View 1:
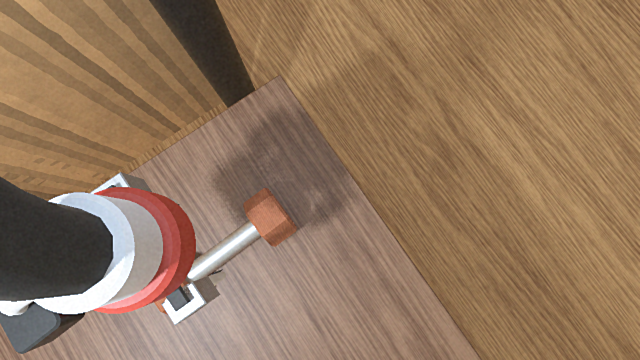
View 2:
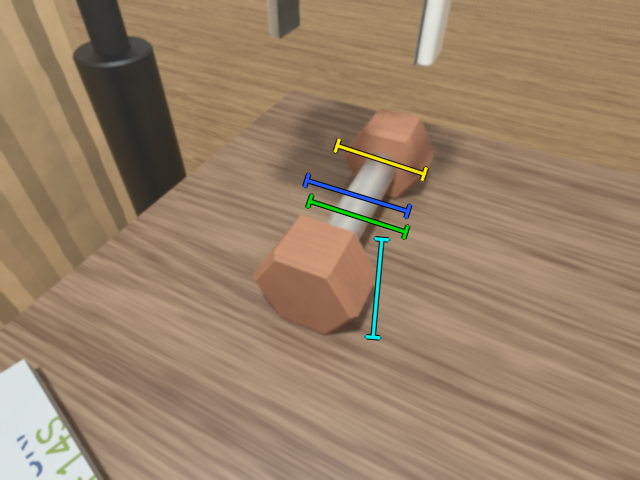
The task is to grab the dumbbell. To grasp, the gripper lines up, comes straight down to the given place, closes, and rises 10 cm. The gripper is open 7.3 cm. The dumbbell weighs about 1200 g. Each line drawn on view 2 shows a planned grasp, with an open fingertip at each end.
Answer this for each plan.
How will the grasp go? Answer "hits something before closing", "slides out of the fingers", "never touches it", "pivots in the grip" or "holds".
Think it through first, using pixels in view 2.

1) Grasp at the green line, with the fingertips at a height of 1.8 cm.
Open fingertips: (309, 201) and (405, 232)
Way in: clear.
The fingers overlap it by 2.3 cm from their tips.
Width at the pads: 2.4 cm
Once gripped, the pads press on it head-on.
Weight: about 1200 g
Center of mass: (357, 205), 0.1 cm horizontally from the middle of where it's gripped
The pads can hold that.
Answer: holds
